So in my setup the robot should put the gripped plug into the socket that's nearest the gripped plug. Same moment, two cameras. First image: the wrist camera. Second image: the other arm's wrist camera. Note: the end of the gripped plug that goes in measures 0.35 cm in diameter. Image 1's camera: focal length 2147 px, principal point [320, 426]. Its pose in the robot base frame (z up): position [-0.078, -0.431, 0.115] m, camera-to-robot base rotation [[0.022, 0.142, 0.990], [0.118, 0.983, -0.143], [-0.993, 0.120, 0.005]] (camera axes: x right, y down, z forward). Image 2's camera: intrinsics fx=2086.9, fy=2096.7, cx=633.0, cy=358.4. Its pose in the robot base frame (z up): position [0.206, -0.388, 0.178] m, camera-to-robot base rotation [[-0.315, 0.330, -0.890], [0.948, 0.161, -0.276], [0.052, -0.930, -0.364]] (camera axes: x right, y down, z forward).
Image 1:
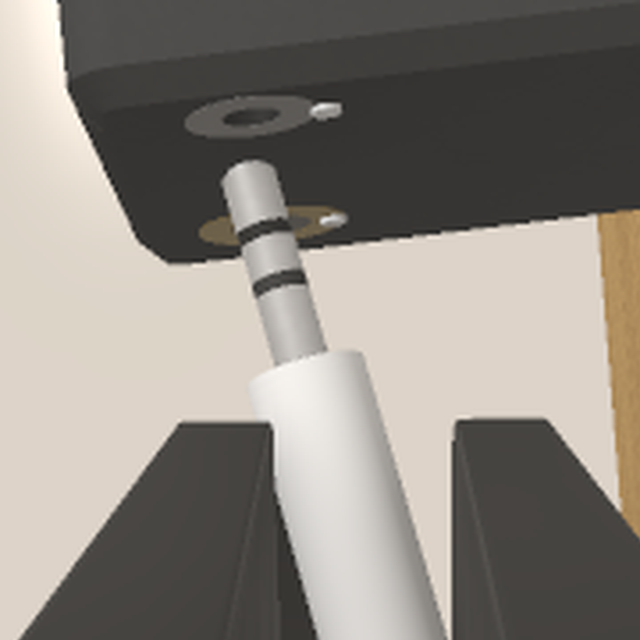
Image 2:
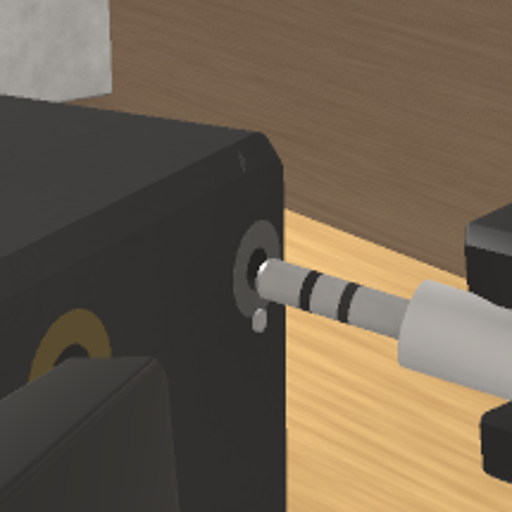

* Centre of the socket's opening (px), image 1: [251, 116]
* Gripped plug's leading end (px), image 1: [246, 168]
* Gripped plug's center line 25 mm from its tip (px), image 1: [353, 538]
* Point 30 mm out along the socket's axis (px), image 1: [307, 590]
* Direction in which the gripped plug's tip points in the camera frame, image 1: [-0.27, -0.94, 0.20]
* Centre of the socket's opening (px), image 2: [256, 268]
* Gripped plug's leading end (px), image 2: [262, 276]
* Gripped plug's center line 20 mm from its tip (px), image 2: [481, 343]
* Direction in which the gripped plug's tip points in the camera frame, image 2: [-0.94, -0.29, 0.16]
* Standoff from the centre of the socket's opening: 2 mm
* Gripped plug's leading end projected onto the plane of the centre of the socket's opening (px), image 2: [237, 271]
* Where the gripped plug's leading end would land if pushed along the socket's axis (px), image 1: [241, 133]
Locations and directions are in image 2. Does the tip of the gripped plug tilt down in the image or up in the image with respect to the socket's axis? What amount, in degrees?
Up, 7°
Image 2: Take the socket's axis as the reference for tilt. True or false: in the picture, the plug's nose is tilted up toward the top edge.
True
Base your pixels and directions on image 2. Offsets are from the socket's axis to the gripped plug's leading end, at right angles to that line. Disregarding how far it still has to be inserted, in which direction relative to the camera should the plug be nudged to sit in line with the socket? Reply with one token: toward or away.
away
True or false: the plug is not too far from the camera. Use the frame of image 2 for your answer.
True
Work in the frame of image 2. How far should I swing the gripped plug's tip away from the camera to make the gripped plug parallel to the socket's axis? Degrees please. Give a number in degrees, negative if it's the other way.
7
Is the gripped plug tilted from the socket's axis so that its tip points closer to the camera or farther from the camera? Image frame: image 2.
Closer
